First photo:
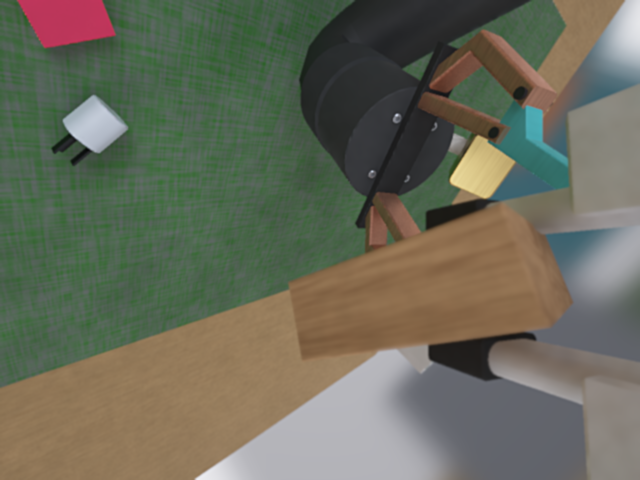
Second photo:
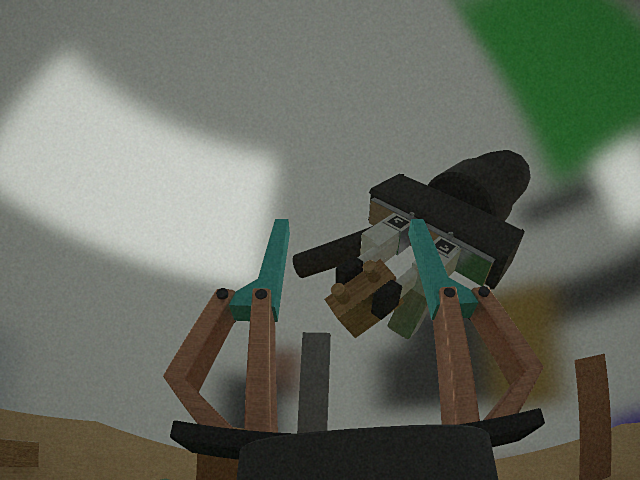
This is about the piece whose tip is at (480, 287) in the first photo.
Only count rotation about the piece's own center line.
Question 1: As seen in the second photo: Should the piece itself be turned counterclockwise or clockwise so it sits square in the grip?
counterclockwise
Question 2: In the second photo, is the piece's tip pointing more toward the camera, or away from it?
toward
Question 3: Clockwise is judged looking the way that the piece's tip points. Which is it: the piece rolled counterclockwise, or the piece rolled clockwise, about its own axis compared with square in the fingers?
counterclockwise
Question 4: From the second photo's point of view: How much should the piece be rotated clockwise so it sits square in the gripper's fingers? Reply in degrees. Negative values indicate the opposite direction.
-16
